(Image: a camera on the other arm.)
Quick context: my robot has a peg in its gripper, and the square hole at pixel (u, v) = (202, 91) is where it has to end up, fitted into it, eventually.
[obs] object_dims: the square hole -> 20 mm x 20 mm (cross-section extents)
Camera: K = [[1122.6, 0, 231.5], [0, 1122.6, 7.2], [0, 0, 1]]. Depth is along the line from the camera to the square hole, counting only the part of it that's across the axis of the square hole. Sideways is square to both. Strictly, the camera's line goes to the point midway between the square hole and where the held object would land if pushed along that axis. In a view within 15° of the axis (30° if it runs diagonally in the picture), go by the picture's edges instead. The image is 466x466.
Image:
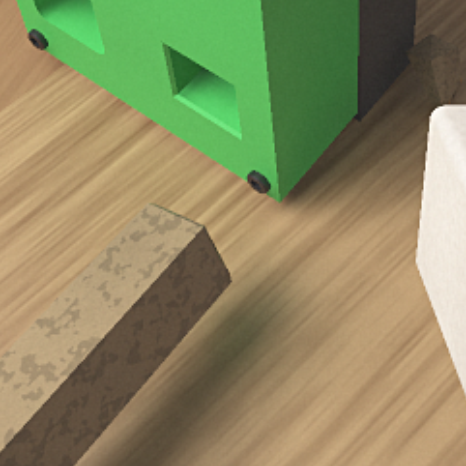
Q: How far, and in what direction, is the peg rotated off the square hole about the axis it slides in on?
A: 21 degrees counterclockwise
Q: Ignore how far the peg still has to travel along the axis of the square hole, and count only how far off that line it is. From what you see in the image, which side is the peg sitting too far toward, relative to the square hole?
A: The right
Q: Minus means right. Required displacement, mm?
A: 21 mm
